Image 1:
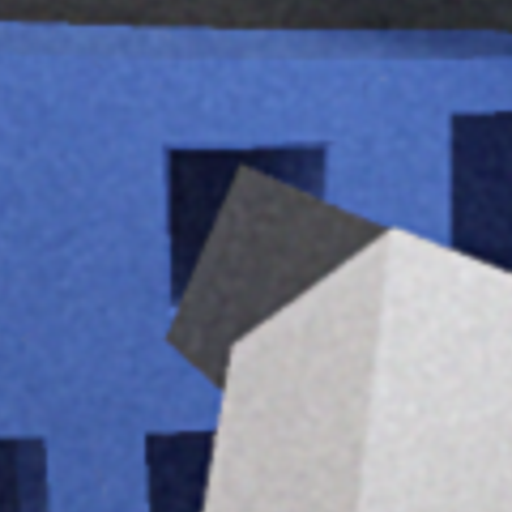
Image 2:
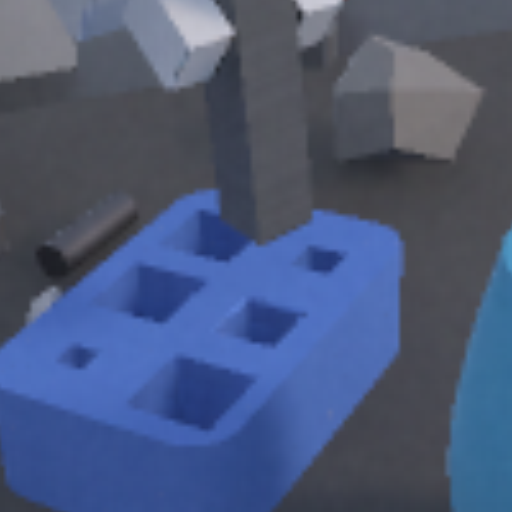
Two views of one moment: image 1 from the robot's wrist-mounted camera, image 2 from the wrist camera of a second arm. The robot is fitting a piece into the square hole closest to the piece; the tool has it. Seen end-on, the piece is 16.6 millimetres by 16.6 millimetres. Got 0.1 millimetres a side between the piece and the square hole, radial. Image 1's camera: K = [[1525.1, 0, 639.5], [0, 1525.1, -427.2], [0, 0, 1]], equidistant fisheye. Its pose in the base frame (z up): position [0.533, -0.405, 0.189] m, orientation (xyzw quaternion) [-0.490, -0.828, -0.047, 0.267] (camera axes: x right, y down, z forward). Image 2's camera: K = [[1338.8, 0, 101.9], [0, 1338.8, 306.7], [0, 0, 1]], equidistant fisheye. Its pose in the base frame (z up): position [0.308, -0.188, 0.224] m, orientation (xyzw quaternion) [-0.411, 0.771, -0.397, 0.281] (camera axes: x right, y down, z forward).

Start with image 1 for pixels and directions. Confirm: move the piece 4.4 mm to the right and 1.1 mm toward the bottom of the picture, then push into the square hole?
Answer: Not yet. Tilt the piece's tail end 5 degrees to the left, pivoting on its tip. Twist it 25 degrees anticlockwise, as seen from its tail end. Then make that move, and slide it straight in.
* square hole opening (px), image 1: [250, 228]
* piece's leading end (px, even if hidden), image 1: [281, 283]
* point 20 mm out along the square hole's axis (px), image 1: [307, 274]
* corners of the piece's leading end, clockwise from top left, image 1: [242, 179], [381, 238], [320, 381], [178, 328]
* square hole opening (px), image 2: [259, 321]
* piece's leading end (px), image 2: [266, 223]
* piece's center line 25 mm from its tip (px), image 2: [258, 136]
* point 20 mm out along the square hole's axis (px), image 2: [256, 254]
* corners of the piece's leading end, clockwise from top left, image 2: [227, 223], [272, 201], [306, 224], [261, 246]
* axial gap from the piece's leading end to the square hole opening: 26.8 mm
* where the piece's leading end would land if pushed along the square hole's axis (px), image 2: [271, 313]
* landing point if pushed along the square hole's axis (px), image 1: [209, 220]

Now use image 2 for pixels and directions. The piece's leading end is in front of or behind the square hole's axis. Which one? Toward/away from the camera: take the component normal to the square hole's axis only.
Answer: behind

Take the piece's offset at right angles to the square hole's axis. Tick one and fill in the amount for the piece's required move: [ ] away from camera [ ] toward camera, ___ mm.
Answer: Toward camera, 3.3 mm

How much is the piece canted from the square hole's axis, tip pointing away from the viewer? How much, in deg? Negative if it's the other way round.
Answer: 4
